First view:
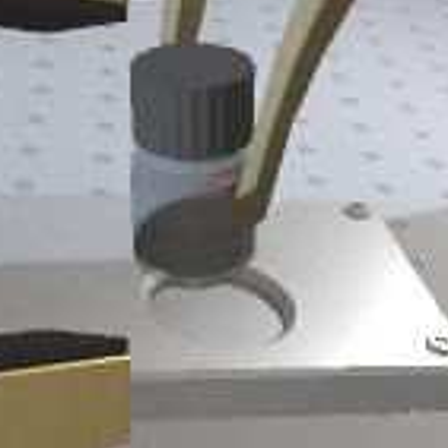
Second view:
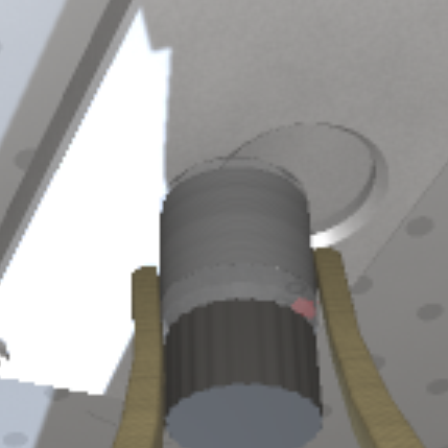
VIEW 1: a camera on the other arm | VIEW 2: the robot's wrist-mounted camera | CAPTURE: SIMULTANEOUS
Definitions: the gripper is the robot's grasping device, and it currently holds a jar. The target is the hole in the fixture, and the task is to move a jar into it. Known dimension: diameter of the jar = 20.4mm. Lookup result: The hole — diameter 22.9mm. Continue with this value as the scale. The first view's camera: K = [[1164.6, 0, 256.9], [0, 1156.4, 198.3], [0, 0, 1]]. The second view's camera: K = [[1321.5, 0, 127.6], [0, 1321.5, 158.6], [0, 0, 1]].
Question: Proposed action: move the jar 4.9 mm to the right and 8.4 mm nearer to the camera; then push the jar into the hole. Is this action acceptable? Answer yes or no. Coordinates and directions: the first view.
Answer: No. Swing the jar's tail end 9° to the right, pivoting on its leading end. Then make that move, and push it straight in.
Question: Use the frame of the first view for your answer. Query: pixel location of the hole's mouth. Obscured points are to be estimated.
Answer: [218, 301]
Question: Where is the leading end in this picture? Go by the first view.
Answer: [195, 262]
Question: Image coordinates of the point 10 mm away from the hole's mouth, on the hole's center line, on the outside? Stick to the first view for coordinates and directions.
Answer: [227, 250]
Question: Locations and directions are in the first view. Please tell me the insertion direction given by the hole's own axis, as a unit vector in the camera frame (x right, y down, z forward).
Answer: [-0.17, 0.86, 0.47]
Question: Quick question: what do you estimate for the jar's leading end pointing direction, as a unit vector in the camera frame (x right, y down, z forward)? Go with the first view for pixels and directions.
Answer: [-0.01, 0.88, 0.47]
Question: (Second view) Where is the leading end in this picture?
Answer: [233, 193]
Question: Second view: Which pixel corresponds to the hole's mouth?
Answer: [298, 191]
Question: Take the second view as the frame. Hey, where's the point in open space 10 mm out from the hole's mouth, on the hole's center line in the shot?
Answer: [311, 242]
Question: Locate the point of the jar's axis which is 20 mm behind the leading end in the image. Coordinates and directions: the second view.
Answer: [238, 313]
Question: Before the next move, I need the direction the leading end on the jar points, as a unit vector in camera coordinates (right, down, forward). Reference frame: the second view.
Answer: [0.02, -0.77, 0.64]
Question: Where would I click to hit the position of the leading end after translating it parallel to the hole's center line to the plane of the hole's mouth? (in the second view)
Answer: [232, 187]
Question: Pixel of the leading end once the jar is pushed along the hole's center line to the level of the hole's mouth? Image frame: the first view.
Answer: [193, 269]
